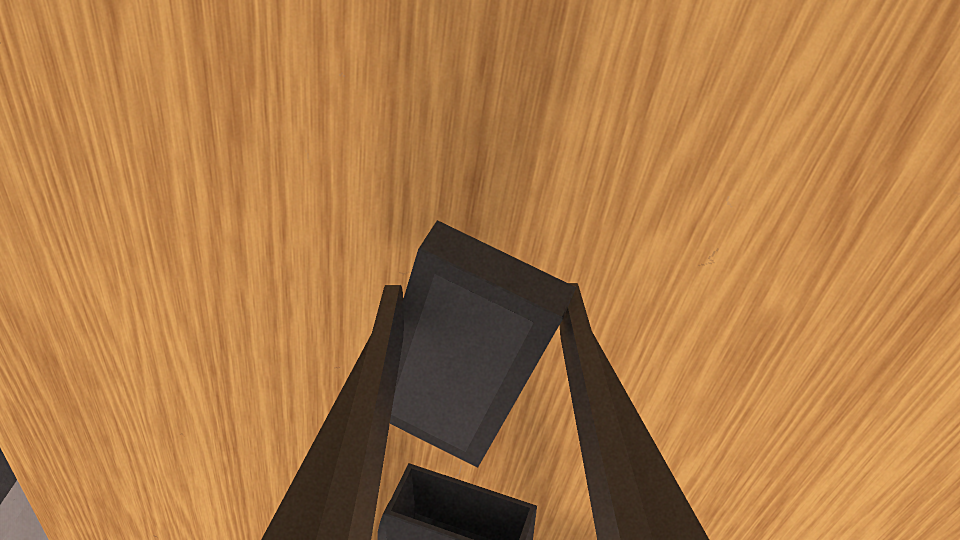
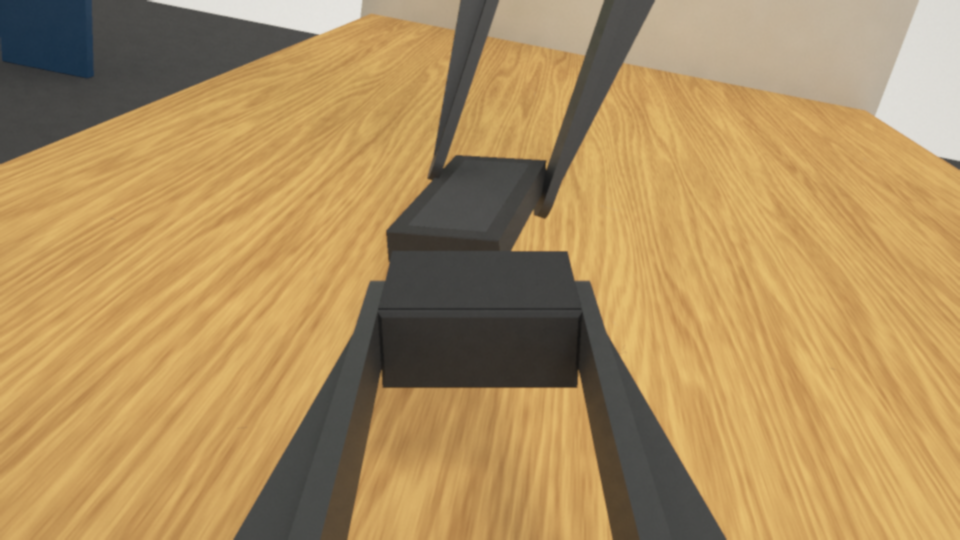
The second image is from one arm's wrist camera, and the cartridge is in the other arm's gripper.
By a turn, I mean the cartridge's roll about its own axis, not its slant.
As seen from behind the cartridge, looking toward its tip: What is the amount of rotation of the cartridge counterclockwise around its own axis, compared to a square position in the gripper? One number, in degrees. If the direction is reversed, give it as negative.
-22.5
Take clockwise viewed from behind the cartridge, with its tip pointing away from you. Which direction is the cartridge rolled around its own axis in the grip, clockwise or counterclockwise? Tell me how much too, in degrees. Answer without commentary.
clockwise, 22.5 degrees
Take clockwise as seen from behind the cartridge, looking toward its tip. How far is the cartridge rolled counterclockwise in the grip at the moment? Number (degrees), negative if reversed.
-22.5
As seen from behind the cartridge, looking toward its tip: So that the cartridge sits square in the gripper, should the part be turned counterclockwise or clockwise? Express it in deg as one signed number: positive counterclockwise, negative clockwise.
22.5
